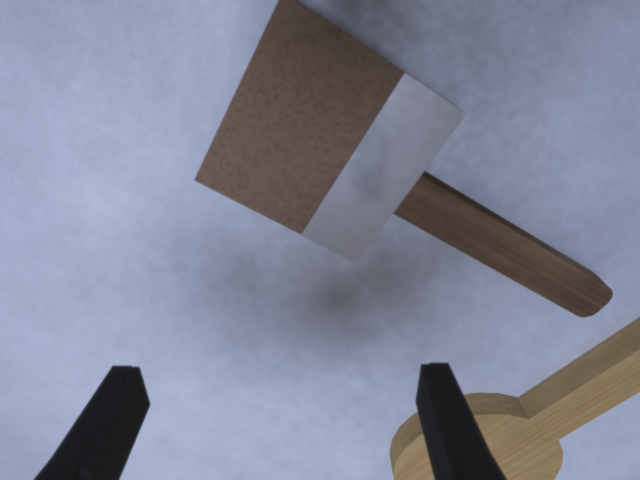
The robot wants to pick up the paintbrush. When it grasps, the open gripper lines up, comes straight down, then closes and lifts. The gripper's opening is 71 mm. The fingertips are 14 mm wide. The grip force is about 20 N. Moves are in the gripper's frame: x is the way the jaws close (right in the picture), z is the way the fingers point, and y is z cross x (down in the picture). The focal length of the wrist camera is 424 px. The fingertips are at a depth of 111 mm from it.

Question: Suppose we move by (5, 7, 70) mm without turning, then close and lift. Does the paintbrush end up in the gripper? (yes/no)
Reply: no
